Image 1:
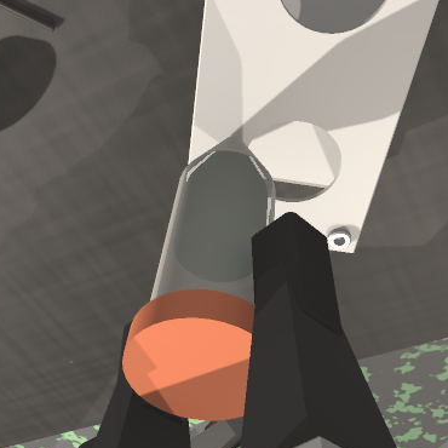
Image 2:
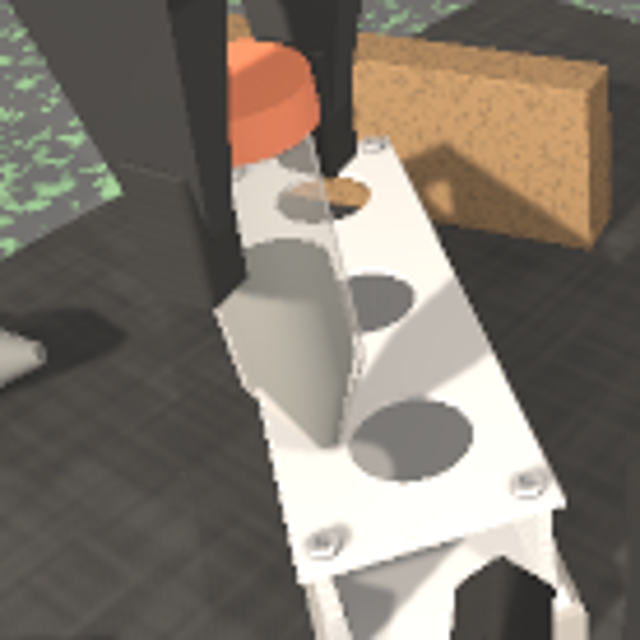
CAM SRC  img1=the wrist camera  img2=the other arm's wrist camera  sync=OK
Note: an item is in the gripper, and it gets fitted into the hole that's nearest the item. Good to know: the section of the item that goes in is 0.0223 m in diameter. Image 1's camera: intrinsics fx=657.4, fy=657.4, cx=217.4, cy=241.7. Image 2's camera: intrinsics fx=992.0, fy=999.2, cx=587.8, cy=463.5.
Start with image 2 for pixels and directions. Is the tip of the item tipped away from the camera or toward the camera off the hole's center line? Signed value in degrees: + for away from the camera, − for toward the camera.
0
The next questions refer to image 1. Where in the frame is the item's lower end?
[233, 146]
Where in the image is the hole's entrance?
[292, 163]
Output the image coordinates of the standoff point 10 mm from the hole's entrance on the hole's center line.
[292, 186]
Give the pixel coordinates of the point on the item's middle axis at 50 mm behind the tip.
[213, 281]
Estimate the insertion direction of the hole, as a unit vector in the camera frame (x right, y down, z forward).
[0.09, -0.65, 0.76]
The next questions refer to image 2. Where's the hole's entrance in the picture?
[411, 436]
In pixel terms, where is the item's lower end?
[327, 442]
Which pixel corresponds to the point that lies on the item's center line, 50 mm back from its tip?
[258, 217]
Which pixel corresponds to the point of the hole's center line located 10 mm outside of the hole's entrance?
[403, 398]
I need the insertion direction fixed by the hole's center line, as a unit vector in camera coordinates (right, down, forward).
[0.02, 0.69, 0.72]
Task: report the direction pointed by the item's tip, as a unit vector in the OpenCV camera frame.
[0.03, 0.69, 0.72]
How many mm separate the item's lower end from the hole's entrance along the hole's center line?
1.2 mm
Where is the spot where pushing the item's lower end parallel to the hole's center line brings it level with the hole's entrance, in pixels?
[328, 446]
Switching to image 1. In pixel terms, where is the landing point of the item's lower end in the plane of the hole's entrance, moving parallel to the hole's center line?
[233, 143]
